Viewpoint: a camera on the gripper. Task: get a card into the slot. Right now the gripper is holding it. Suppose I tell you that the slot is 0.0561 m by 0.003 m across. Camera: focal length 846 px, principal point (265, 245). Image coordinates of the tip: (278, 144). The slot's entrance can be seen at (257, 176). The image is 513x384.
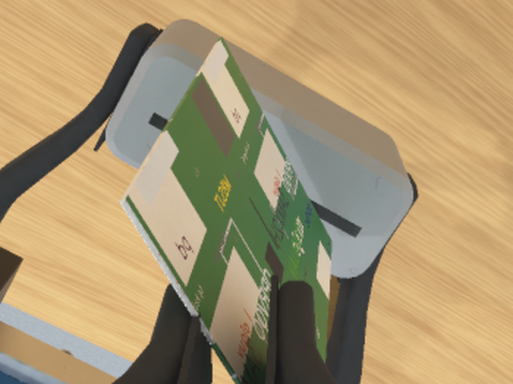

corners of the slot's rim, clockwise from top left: (153, 112), (362, 228), (355, 238), (148, 123)

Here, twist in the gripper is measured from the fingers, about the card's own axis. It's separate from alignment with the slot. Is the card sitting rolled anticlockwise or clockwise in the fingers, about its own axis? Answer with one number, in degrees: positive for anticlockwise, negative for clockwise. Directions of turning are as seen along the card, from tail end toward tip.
27

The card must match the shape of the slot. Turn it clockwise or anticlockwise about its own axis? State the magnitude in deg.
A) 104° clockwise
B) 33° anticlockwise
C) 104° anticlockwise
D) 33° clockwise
B

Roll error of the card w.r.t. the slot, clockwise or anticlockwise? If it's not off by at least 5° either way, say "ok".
clockwise

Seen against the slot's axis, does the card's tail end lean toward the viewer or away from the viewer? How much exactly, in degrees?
4° away

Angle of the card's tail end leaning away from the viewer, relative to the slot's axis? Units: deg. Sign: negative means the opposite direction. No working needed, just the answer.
4

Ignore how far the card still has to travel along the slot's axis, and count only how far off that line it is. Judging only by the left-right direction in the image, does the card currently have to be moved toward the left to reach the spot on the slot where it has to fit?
Yes

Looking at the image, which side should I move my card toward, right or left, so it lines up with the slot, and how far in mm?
Left, 4.2 mm

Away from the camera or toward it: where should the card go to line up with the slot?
Away from it
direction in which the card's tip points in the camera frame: [0.10, -0.45, 0.89]
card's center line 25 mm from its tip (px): (268, 188)
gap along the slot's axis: 4.2 mm
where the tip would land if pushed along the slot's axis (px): (278, 139)
